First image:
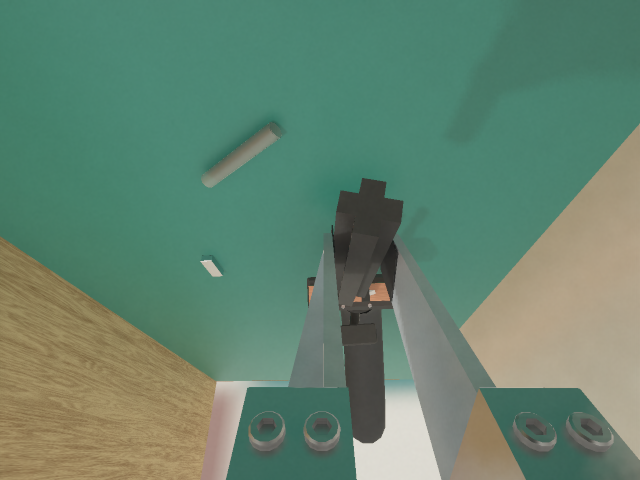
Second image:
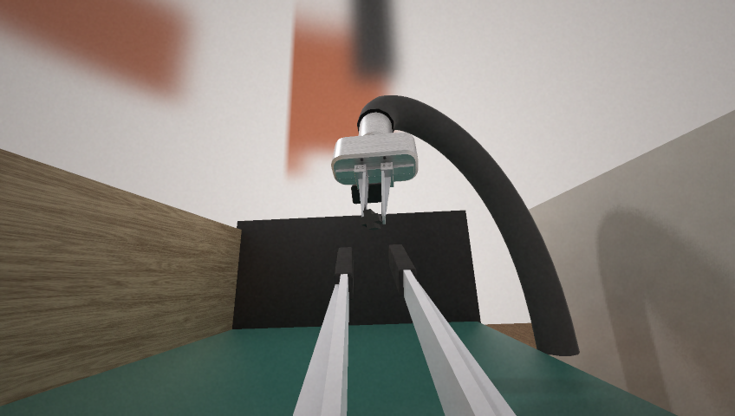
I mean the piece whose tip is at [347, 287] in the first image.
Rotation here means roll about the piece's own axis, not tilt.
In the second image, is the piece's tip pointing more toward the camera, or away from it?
toward
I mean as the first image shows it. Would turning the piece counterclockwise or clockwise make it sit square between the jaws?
counterclockwise
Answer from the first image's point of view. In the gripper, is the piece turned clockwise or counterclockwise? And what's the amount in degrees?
clockwise, 11 deg
